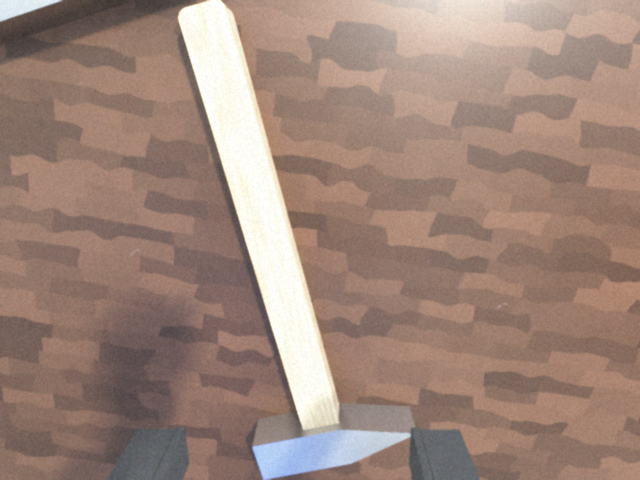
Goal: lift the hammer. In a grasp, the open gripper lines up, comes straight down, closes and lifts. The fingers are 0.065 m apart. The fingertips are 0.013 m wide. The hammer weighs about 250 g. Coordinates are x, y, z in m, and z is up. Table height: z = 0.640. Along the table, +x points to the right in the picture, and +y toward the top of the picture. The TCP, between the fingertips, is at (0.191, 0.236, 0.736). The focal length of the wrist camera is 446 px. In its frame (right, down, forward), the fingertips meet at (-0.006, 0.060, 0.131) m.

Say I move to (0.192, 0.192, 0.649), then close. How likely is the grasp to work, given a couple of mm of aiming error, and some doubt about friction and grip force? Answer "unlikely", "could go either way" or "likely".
likely

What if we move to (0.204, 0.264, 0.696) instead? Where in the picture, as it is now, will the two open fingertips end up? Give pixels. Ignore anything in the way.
(248, 303) and (429, 302)

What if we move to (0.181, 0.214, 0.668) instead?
(215, 376) and (358, 376)

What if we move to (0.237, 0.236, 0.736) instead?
(343, 446) and (568, 447)

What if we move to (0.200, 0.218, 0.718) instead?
(234, 450) and (423, 451)
